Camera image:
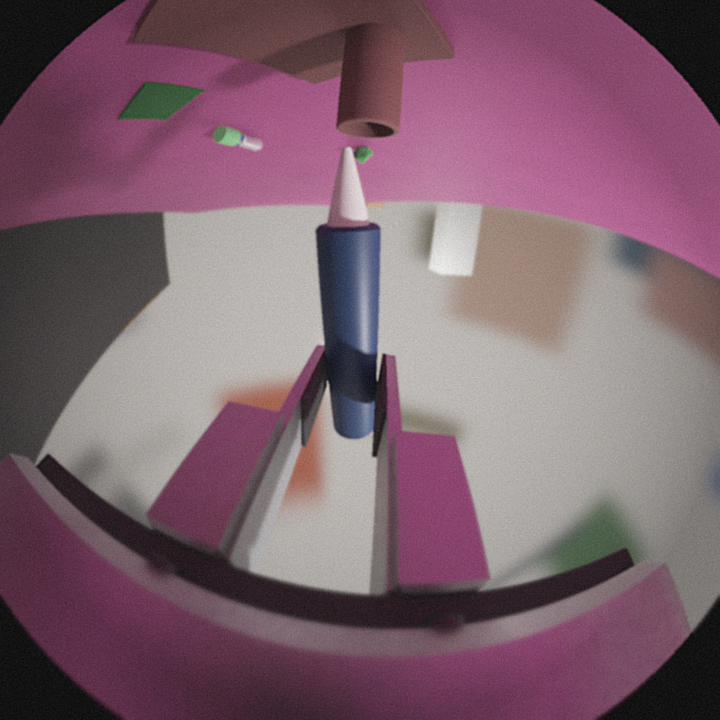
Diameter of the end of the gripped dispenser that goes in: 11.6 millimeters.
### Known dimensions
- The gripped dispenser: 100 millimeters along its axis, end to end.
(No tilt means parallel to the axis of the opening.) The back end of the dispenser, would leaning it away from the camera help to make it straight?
No
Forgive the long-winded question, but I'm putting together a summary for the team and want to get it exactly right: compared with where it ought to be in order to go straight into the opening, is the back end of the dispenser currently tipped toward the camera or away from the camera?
Away
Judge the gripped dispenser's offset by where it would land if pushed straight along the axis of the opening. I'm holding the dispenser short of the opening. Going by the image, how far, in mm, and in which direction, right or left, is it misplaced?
5.0 mm, left
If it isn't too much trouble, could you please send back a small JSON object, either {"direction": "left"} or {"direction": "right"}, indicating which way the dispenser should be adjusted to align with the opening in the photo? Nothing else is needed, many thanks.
{"direction": "right"}
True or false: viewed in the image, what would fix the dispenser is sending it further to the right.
True
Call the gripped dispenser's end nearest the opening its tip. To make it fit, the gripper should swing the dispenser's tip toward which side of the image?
Right
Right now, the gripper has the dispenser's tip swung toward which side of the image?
Left
